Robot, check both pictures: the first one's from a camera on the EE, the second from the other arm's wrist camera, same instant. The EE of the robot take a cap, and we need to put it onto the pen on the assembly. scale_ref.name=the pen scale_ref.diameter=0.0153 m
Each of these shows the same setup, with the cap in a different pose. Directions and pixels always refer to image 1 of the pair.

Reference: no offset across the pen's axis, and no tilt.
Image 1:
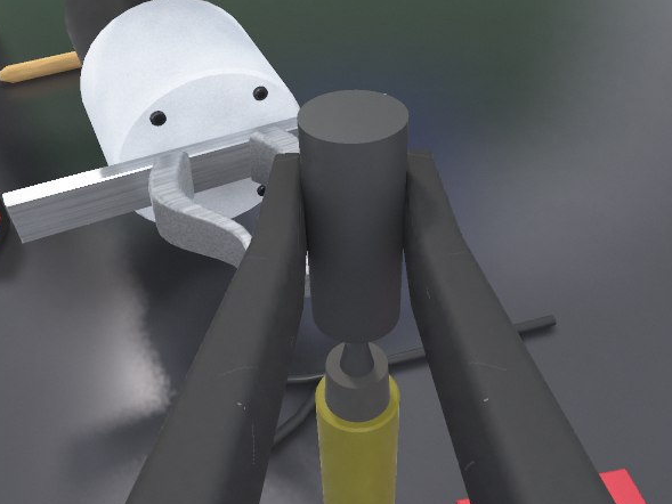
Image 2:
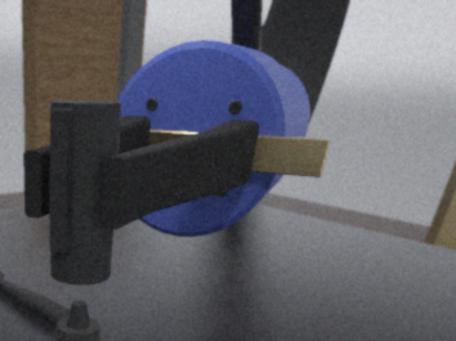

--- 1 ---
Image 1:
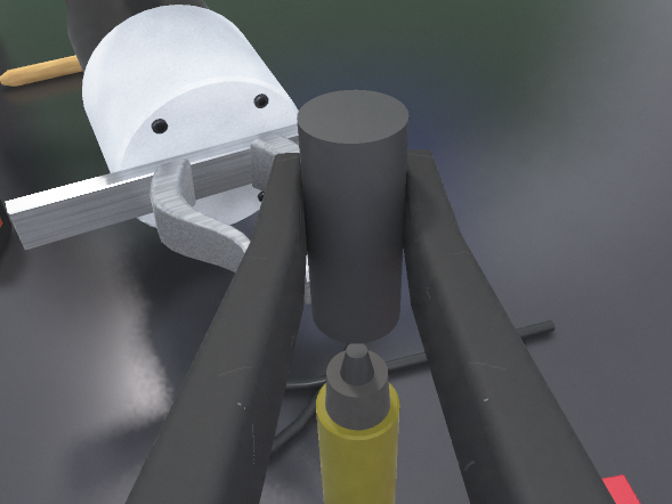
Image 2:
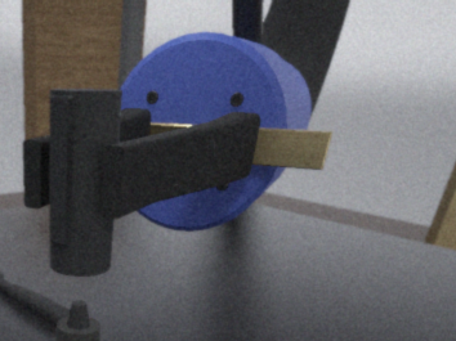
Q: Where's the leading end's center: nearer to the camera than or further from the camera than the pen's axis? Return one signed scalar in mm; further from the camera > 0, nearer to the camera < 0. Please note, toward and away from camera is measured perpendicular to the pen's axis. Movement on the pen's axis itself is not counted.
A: 0
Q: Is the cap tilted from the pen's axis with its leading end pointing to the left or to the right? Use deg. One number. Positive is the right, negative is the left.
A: 0
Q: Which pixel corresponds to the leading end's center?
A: (356, 311)
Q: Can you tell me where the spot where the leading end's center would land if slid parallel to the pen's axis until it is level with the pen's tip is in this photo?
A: (356, 349)
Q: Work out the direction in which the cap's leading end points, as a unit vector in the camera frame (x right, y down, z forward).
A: [0.03, 0.78, 0.63]
